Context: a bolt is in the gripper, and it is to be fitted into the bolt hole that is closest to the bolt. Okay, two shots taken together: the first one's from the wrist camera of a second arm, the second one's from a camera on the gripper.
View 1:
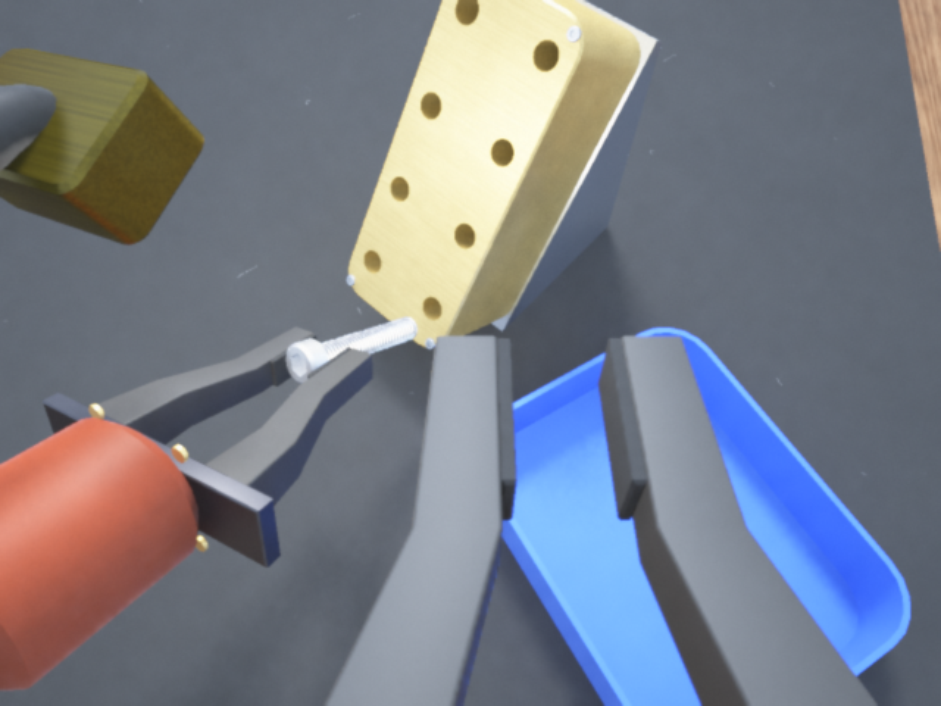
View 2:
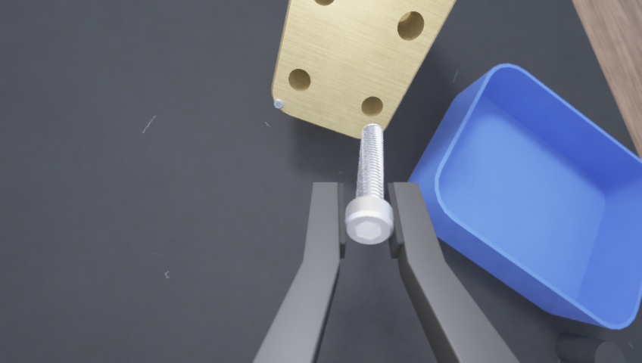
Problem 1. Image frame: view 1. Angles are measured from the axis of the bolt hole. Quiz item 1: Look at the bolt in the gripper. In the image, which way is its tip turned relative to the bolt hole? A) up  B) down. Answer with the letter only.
B
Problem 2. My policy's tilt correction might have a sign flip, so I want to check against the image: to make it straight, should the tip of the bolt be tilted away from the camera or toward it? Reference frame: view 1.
The tip should be tilted away from the camera.
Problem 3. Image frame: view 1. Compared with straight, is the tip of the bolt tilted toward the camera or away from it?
The tip is tilted 3° toward the camera.
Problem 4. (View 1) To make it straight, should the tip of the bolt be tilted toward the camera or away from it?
The tip should be tilted 3° away from the camera.
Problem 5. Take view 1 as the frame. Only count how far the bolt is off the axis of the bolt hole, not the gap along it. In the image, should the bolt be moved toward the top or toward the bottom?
Top
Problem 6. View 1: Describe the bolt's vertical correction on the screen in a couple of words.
Move it up
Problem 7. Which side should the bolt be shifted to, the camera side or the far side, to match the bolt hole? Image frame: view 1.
The camera side, 2.8 mm.
